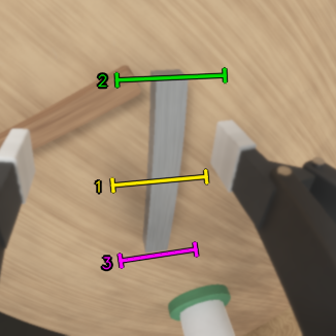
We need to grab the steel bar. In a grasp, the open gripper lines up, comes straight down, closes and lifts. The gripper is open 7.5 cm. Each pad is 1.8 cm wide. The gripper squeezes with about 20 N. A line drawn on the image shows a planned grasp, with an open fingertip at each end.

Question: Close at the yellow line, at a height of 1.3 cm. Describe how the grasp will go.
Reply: It's held firmly, and lifts cleanly.
